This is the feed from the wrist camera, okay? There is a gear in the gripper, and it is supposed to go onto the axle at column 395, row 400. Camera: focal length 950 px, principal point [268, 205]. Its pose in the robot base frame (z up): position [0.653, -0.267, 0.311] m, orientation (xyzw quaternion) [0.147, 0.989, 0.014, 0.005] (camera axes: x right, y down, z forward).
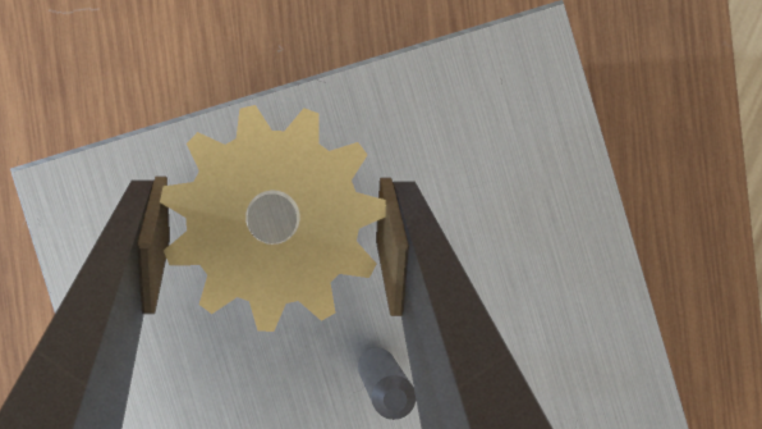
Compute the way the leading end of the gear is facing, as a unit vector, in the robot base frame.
[0.03, 0.05, -1.00]

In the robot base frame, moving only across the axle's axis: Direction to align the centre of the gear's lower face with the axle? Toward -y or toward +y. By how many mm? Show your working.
Move to the right ≈ 19.6 mm, along [-0.96, 0.29, 0.00]
Move toward the bottom of the picture ≈ 29.1 mm, along [0.29, 0.96, 0.00]
y: 19.6 × 0.29 + 29.1 × 0.96 = 33.6 mm
So: +y, 33.6 mm

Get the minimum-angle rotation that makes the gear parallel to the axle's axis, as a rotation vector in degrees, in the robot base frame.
[-3, 1, 0]

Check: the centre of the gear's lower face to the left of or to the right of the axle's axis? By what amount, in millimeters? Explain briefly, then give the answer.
Leading end at [272, 218], axle at [395, 400]
Gap along the axis ≈ 7.6 mm
Pushed straight on, it lands at [272, 216]
Its miss has a component of 123.5 px to the left
Scale that way ≈ 6.31 px/mm
Offset = 123.5 / 6.31 = 19.6 mm
So: left, 19.6 mm

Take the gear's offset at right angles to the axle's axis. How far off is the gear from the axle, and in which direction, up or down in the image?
29.1 mm up

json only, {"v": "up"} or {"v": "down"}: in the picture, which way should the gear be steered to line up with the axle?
{"v": "down"}

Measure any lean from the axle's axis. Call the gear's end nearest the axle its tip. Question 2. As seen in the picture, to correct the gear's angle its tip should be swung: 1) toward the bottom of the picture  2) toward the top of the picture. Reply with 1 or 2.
2

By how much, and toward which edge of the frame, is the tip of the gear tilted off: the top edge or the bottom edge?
3° toward the bottom edge

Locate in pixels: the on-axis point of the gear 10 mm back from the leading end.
[272, 217]

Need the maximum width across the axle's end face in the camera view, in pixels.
23 px

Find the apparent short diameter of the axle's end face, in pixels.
23 px

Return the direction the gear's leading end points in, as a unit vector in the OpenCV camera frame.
[0.00, 0.03, 1.00]

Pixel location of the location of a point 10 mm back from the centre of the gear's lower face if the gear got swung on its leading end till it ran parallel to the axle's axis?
[271, 221]

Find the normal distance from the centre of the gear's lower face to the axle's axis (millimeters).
35.1 mm
